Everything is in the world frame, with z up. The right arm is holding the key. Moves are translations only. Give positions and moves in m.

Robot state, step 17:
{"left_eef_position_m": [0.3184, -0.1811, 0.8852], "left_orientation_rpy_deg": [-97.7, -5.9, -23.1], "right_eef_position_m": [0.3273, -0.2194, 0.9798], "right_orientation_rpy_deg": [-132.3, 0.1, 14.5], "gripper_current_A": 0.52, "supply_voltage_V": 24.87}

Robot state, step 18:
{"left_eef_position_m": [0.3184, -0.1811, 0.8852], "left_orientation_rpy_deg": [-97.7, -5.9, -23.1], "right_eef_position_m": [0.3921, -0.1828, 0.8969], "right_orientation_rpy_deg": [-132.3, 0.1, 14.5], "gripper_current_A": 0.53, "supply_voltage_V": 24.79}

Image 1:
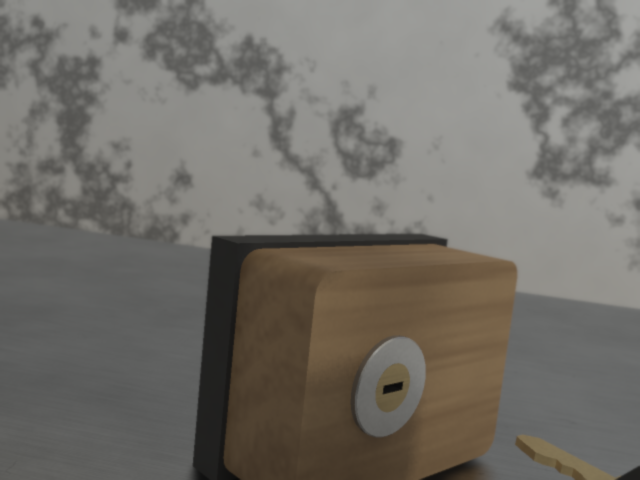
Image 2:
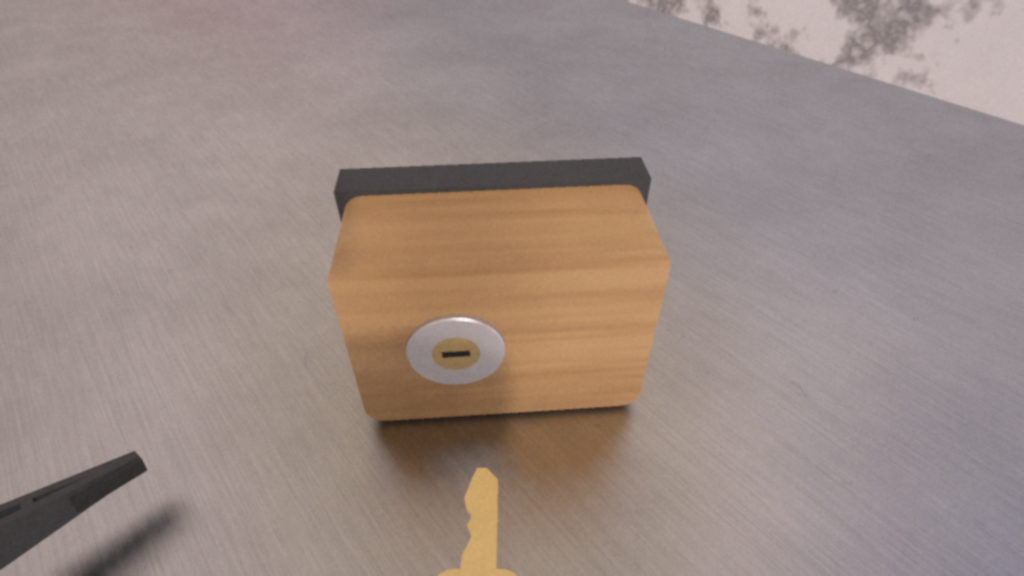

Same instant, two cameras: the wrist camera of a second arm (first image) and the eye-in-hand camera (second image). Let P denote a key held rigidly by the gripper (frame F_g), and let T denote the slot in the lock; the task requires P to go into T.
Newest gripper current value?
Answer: 0.53 A
